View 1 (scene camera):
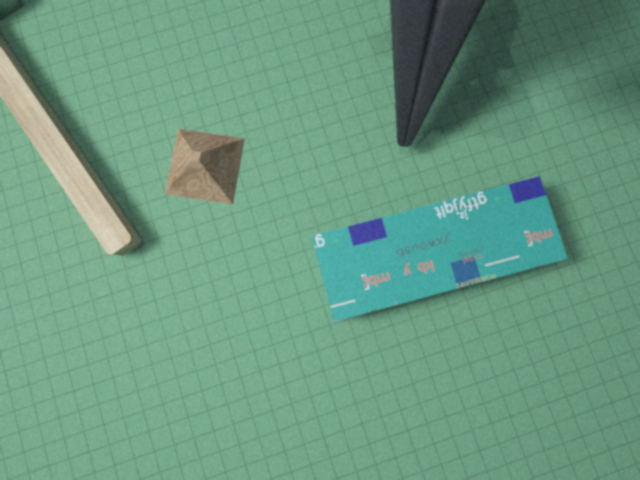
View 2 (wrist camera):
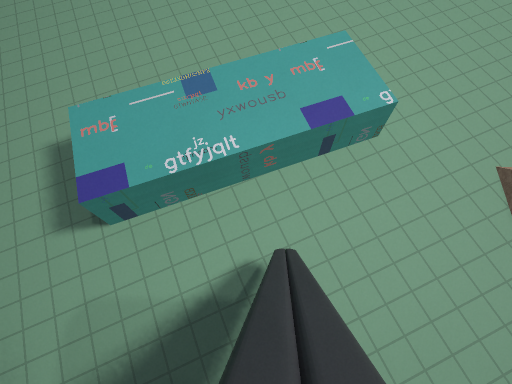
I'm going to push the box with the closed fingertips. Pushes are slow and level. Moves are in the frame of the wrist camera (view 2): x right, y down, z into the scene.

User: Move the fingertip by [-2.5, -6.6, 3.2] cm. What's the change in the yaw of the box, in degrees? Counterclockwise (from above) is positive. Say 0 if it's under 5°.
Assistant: 0

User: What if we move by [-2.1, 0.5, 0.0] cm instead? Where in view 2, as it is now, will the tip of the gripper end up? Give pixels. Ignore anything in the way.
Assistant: [239, 263]

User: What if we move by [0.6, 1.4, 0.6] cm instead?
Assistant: [295, 279]
